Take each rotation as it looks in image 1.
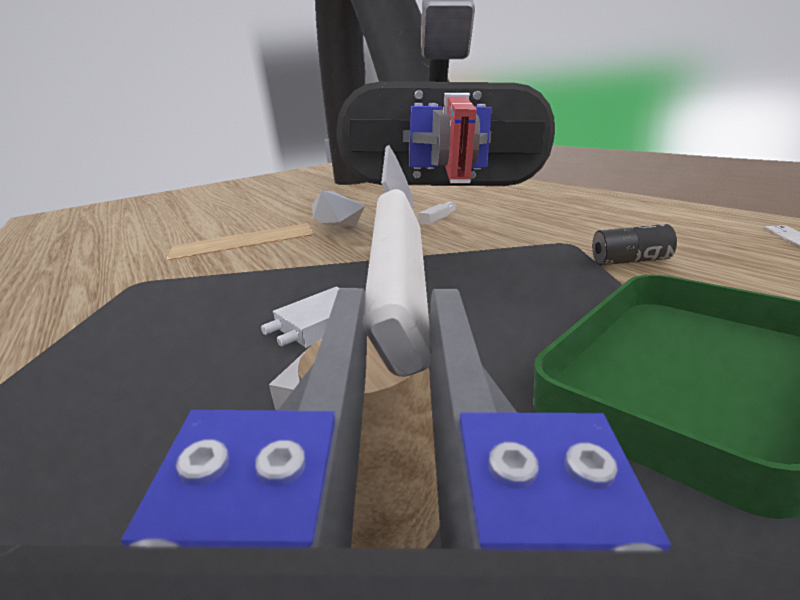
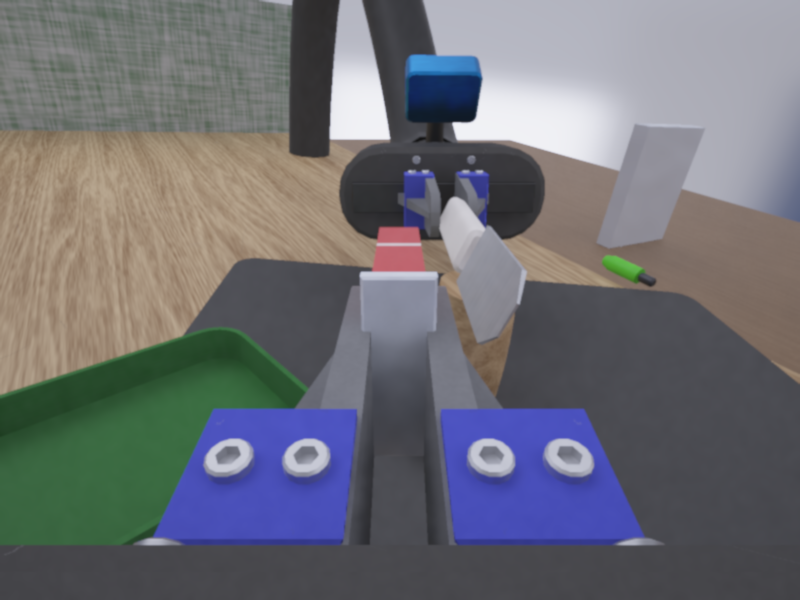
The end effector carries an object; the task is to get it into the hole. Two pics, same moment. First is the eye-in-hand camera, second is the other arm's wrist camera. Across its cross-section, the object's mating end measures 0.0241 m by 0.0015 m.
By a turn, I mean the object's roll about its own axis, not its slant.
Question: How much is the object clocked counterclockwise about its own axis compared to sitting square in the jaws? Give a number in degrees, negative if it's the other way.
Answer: 25
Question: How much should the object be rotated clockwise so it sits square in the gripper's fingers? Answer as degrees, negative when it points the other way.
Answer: 25
